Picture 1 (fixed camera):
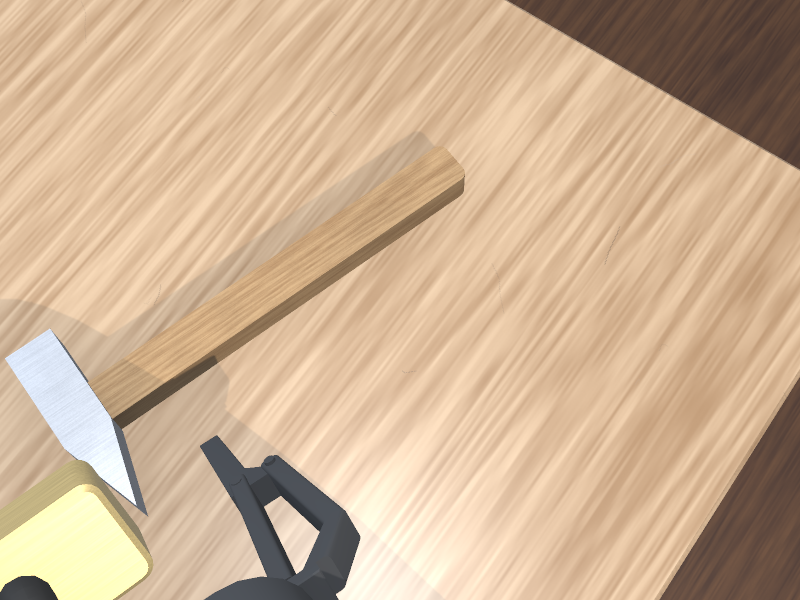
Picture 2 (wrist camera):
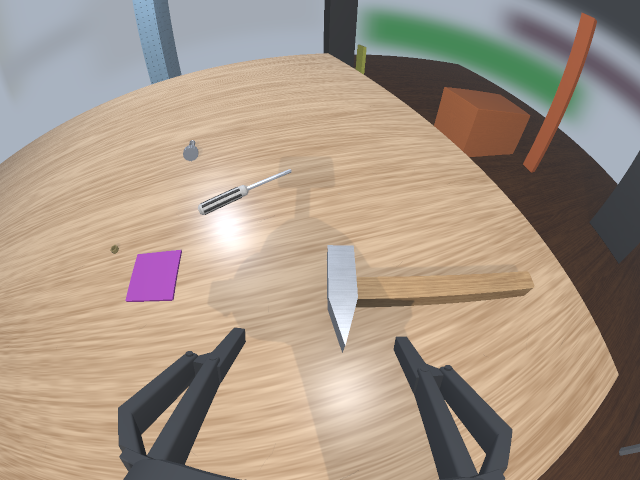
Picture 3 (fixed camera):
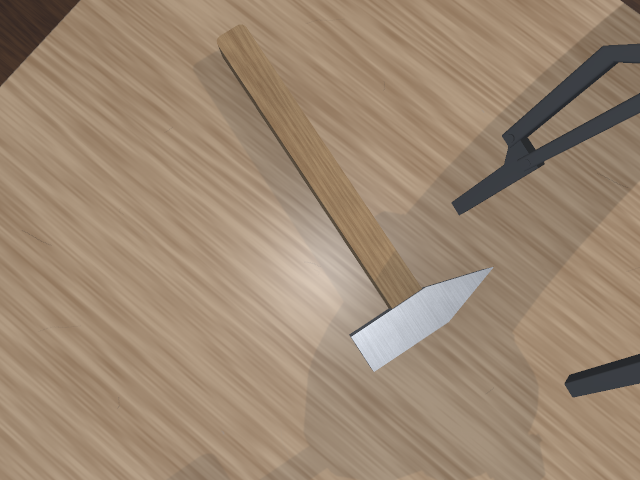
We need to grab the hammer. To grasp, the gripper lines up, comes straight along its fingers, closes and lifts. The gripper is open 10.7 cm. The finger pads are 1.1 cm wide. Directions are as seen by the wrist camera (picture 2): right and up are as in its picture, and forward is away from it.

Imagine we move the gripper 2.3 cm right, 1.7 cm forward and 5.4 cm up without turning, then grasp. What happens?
The fingers miss it, and close on air.

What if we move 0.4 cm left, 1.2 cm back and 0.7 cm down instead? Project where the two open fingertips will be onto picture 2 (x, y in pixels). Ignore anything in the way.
(235, 350) and (392, 359)

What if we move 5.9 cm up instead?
(242, 254) and (398, 262)
